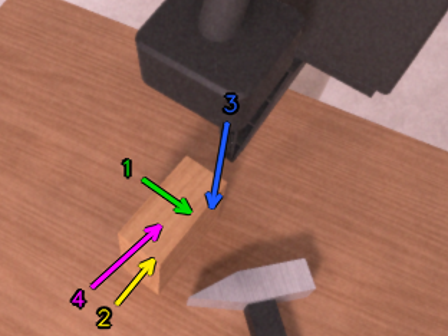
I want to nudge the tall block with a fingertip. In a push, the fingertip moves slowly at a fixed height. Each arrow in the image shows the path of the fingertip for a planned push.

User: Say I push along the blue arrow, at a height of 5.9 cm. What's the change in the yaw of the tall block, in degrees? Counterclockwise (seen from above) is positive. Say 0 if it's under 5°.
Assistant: -19
